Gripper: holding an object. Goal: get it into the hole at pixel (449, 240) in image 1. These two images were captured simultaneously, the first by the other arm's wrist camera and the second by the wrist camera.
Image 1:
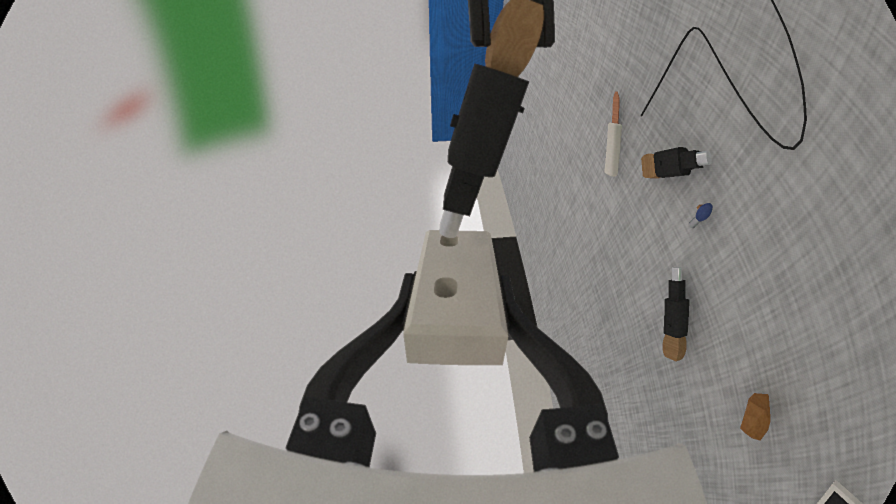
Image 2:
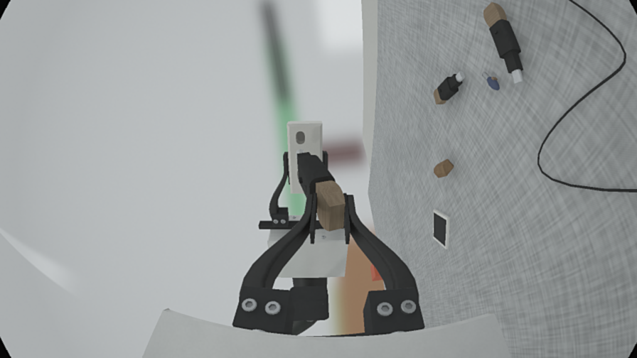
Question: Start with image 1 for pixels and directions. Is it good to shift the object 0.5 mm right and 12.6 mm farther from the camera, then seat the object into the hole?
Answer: Not yet. Tilt the object's rear end 15.2° left and 5.9° farther from the camera, pivoting on its leading end. Then make that move, and slide it straight in.
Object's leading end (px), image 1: (448, 230)
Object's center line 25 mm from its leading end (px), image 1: (466, 173)
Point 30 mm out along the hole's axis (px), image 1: (449, 174)
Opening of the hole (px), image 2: (300, 137)
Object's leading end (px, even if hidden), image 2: (300, 155)
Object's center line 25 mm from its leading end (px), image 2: (307, 167)
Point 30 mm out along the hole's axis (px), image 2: (298, 147)
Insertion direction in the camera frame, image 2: [-0.03, -0.41, 0.91]
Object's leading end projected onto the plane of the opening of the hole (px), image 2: (300, 151)
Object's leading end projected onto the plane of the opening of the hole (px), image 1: (447, 254)

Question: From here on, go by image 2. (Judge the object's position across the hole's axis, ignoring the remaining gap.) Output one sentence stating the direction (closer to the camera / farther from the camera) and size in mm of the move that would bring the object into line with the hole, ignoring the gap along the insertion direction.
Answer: Move it 12.4 mm closer to the camera.
